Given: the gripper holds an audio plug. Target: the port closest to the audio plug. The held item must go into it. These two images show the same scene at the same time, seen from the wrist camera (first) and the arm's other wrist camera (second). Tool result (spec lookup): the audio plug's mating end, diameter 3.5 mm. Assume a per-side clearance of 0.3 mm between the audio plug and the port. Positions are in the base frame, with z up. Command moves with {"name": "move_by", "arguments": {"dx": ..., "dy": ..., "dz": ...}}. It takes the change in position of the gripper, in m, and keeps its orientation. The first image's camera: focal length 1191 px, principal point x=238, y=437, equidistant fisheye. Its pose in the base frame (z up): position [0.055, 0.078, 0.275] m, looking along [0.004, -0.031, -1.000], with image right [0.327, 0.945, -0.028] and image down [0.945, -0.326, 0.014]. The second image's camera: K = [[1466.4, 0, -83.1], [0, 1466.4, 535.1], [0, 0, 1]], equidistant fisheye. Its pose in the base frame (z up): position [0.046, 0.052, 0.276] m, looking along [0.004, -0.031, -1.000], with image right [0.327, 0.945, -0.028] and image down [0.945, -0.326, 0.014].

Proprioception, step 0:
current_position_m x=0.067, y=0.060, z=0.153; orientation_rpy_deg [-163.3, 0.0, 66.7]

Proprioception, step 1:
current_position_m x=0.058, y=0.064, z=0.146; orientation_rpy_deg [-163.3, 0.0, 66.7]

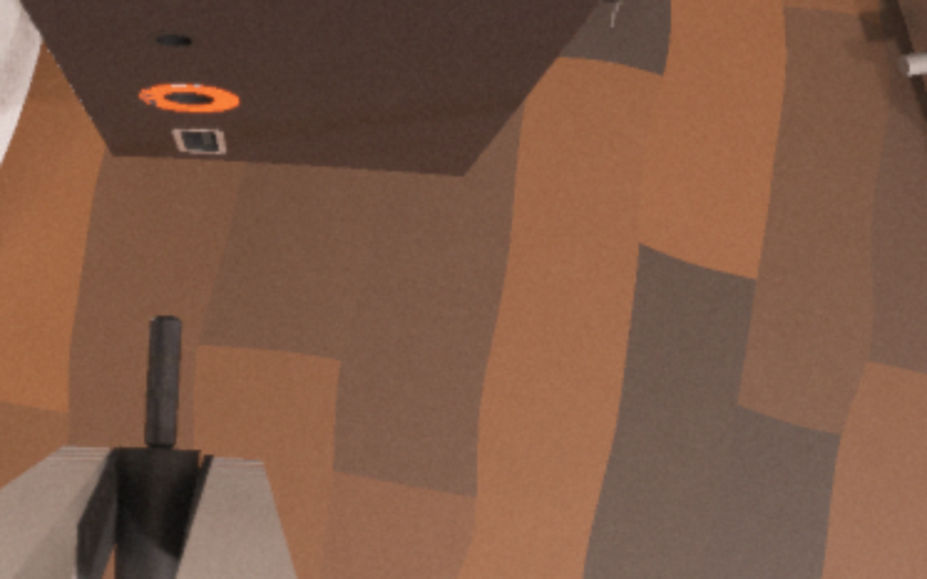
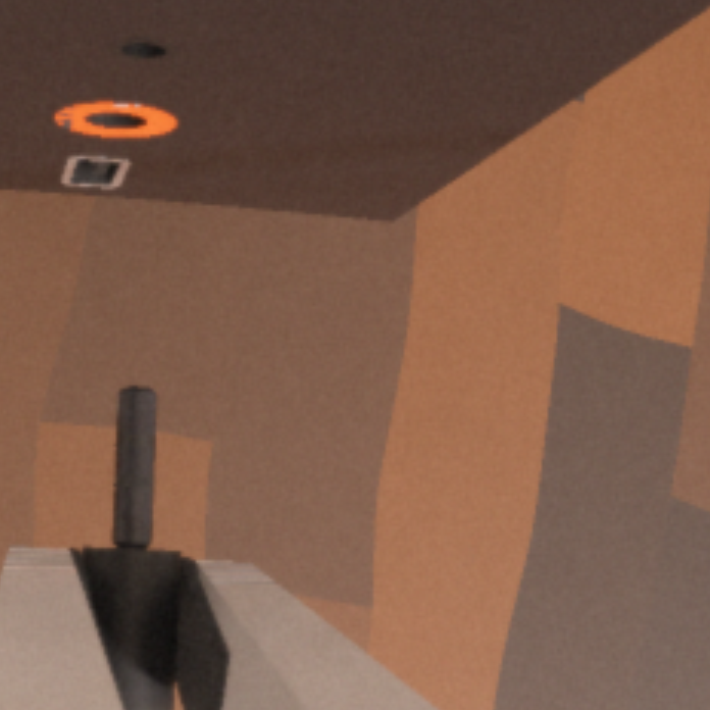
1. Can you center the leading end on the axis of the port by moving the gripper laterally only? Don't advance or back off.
{"name": "move_by", "arguments": {"dx": 0.000, "dy": -0.001, "dz": 0.002}}
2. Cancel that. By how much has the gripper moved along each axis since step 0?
x=-0.009, y=0.004, z=-0.007
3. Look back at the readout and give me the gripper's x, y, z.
x=0.058, y=0.064, z=0.146
